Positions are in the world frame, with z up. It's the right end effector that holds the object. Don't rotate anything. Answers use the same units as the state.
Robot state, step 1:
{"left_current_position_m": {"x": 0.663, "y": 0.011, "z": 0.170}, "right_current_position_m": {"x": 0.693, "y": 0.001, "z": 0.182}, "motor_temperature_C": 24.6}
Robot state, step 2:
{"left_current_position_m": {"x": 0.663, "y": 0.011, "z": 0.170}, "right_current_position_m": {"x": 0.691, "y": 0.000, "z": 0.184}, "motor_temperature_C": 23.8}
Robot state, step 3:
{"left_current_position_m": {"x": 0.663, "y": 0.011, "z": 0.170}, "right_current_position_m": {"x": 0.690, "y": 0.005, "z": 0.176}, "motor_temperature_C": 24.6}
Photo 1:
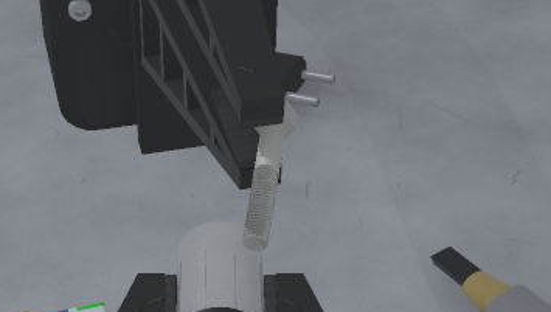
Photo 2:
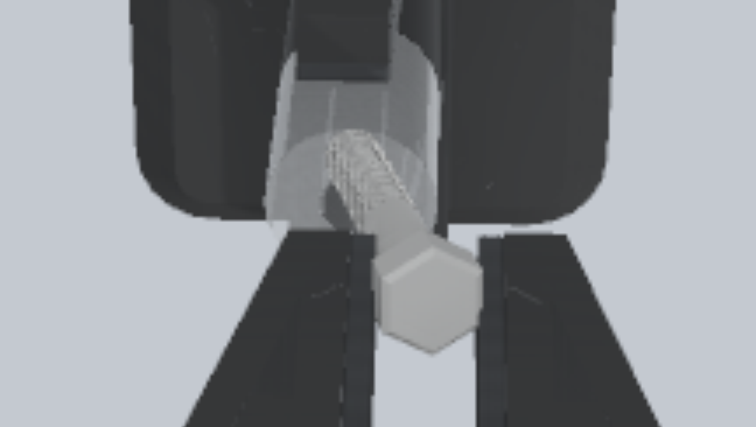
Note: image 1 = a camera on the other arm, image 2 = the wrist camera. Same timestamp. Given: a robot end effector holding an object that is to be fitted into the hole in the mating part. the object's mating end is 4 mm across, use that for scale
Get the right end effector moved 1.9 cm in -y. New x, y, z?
{"x": 0.690, "y": -0.014, "z": 0.176}
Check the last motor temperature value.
24.6 C
